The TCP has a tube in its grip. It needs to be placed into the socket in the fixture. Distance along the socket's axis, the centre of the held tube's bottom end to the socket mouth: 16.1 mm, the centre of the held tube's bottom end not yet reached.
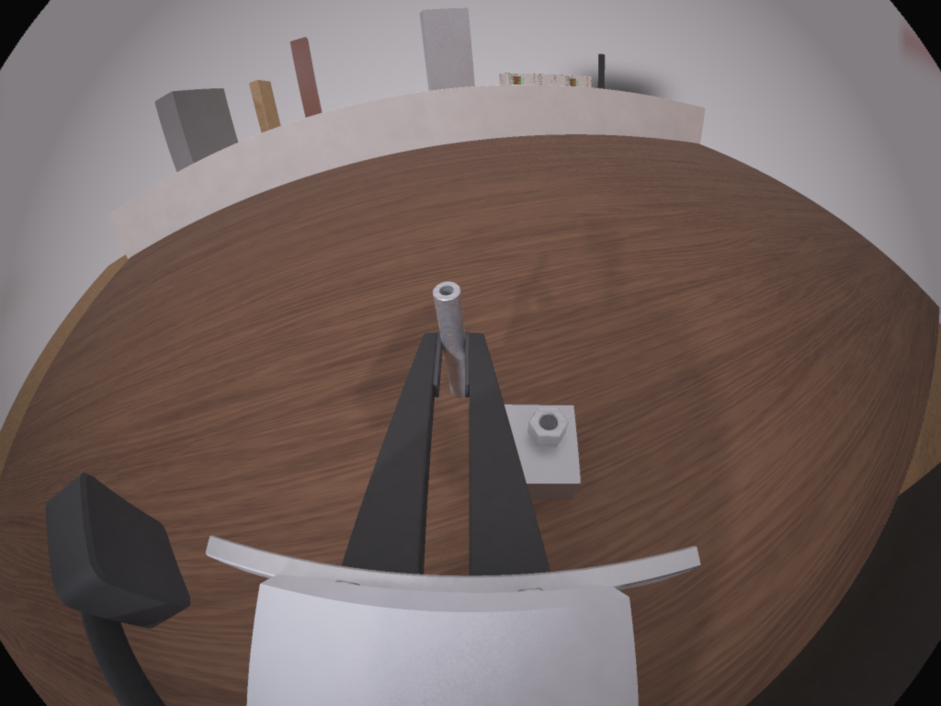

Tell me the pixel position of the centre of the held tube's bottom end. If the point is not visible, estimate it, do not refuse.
(460, 389)

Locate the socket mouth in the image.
(548, 421)

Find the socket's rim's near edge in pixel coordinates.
(549, 429)

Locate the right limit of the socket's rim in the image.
(558, 421)

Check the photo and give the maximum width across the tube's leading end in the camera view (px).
19

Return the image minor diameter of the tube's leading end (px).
16

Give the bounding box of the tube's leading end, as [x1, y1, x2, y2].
[450, 381, 469, 398]

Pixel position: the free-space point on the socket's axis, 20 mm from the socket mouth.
(553, 396)

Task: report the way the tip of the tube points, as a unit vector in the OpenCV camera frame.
[0.05, 0.59, 0.80]

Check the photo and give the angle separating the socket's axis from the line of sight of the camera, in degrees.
33

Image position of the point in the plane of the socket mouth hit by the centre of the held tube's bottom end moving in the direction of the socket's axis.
(463, 410)

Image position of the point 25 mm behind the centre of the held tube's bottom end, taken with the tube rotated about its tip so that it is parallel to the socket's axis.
(454, 351)

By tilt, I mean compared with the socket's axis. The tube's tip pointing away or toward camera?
away

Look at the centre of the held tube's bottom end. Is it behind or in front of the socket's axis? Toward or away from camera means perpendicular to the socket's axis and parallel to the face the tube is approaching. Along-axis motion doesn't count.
Behind

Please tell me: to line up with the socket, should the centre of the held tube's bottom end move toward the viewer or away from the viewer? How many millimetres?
6.3 mm toward

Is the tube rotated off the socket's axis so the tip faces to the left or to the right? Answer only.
Left

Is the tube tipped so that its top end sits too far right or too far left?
right
